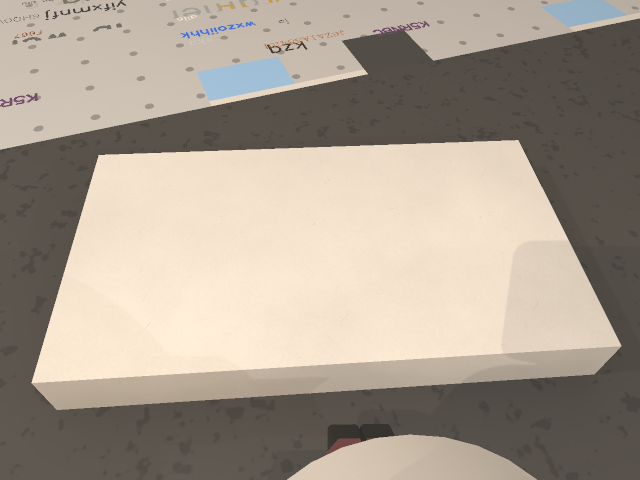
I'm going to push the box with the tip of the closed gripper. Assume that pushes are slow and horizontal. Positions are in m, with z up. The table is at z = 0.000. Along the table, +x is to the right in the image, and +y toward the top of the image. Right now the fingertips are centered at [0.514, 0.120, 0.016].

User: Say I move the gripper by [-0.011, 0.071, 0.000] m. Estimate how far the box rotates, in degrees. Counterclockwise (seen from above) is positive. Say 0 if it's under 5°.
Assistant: 0

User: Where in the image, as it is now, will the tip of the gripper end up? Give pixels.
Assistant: [320, 247]

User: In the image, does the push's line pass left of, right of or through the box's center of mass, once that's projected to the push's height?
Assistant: Through it

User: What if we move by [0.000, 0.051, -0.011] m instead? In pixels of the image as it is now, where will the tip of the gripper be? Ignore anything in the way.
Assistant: [350, 311]

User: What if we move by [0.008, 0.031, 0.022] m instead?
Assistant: [387, 307]
